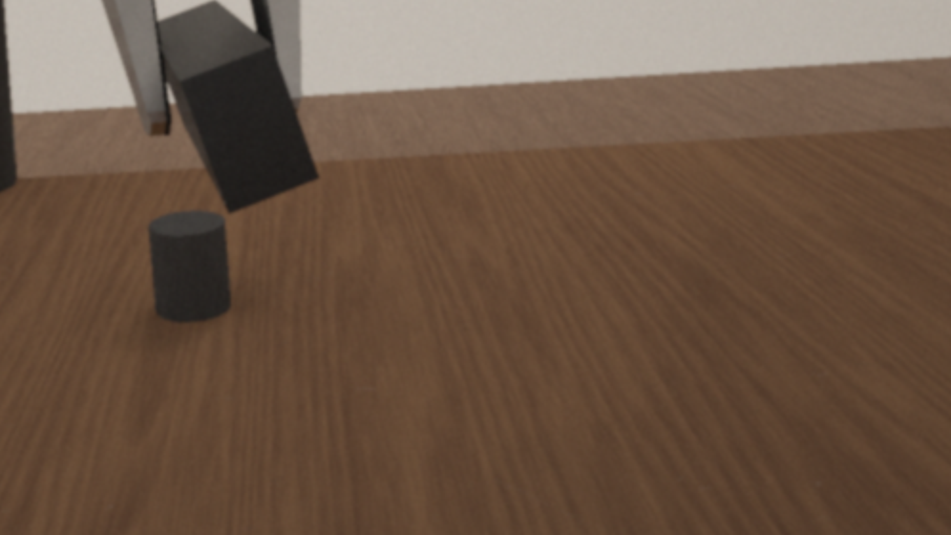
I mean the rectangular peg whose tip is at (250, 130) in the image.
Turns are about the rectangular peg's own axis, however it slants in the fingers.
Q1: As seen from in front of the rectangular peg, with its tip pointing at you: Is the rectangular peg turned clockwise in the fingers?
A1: No
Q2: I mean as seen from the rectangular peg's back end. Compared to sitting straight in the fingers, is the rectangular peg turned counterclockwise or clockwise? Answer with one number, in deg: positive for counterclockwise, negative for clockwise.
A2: -16.1
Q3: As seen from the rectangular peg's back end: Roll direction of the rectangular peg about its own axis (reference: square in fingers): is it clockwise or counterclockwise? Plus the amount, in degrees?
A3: 16.1° clockwise
